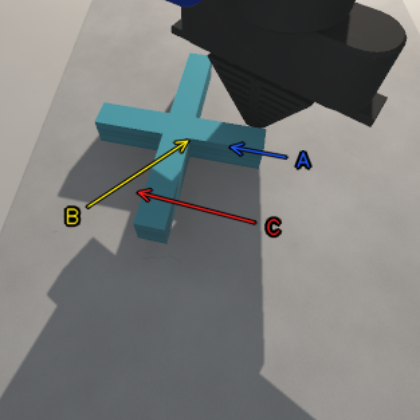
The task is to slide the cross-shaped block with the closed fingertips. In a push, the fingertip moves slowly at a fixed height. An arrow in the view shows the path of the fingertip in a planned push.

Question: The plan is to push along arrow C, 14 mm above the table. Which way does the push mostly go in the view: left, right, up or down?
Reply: left

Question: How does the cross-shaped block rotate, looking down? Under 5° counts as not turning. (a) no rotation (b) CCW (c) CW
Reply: c
